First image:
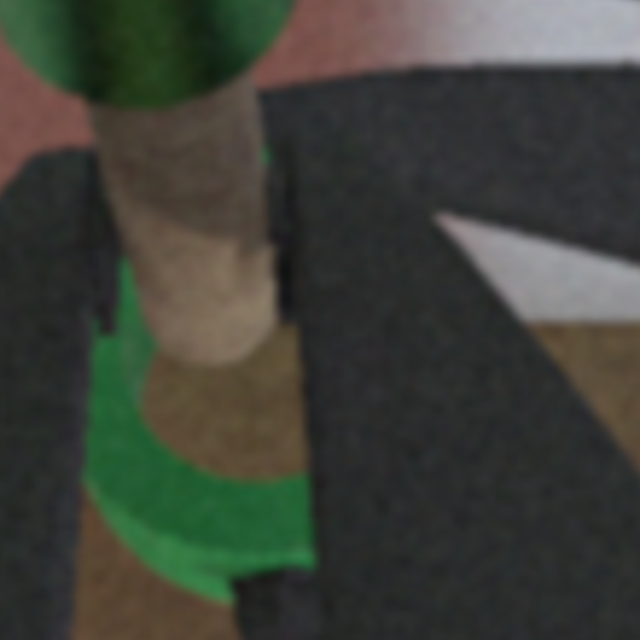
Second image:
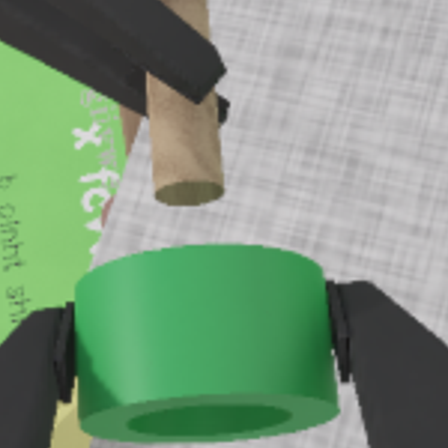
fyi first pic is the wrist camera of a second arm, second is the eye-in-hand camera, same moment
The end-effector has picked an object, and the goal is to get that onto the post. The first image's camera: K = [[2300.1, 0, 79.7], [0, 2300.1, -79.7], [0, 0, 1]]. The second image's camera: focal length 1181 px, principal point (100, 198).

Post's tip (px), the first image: (209, 297)
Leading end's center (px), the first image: (257, 344)
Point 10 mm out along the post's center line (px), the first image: (217, 338)
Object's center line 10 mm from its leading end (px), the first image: (262, 381)
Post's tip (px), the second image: (189, 193)
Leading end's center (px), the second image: (198, 284)
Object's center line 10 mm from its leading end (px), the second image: (204, 360)
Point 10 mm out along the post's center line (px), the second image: (195, 264)
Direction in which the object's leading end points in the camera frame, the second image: [-0.04, -0.93, 0.37]
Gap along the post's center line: 13.6 mm
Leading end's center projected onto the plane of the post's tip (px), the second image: (190, 185)
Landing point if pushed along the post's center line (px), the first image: (249, 289)
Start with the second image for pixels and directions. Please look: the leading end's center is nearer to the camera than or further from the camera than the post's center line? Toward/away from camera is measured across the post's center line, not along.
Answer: Nearer
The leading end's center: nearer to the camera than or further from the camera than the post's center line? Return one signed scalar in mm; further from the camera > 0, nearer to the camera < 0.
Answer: -2.9
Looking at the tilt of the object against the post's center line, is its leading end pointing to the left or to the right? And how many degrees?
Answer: 0 deg
